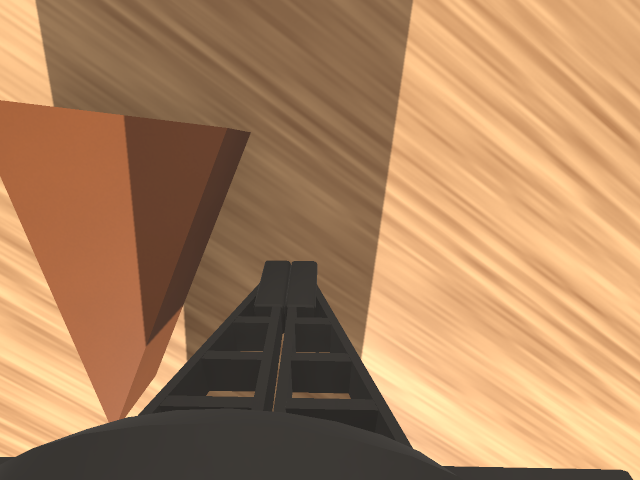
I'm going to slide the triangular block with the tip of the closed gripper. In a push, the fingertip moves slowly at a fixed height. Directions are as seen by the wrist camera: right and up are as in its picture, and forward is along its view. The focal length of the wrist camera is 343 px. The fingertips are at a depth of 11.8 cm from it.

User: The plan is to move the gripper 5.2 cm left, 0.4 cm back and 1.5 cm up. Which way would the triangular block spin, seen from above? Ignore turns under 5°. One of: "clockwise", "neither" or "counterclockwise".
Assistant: neither

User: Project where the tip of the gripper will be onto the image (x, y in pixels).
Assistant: [134, 231]

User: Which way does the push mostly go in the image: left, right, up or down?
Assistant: left

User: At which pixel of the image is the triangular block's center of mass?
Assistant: [132, 226]

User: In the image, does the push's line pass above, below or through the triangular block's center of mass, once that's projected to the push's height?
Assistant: Through it
